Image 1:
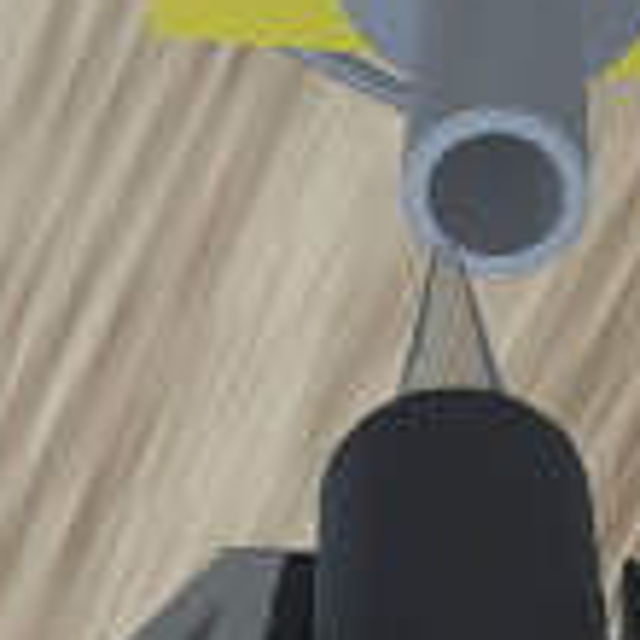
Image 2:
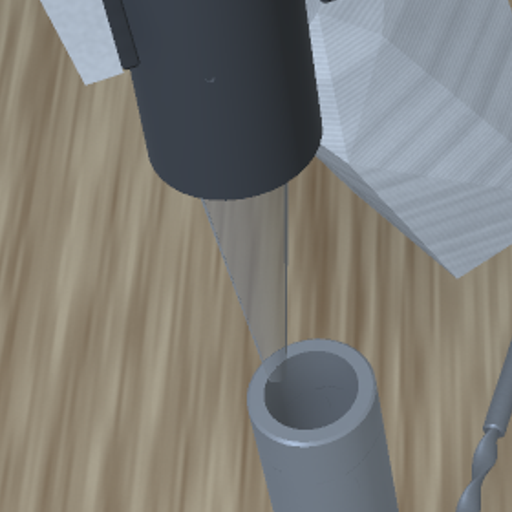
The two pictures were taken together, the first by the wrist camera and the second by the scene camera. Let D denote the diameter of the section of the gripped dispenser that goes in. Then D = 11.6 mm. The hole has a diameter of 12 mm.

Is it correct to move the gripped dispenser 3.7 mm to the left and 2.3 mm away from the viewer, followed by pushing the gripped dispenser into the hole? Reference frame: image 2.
No. That move goes the wrong way. Tilt the gripped dispenser's tail end 2.8 deg toward the viewer, pivoting on its tip. Shift the gripped dispenser 3.7 mm to the right and 2.3 mm away from the viewer. Then push it straight in.
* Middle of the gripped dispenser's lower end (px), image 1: [446, 253]
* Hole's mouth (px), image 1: [495, 195]
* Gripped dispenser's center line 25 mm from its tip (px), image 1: [451, 394]
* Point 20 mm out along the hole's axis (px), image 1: [493, 306]
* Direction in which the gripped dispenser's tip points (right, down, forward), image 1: [-0.06, -0.44, 0.90]
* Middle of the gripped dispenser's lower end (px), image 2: [276, 375]
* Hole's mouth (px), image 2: [311, 389]
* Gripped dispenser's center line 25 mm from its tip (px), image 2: [253, 238]
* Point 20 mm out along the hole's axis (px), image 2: [291, 293]
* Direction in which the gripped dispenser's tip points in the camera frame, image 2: [-0.01, 0.75, 0.66]
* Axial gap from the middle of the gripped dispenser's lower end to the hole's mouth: 7.9 mm
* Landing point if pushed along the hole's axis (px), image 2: [285, 411]
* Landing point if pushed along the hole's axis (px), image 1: [448, 211]
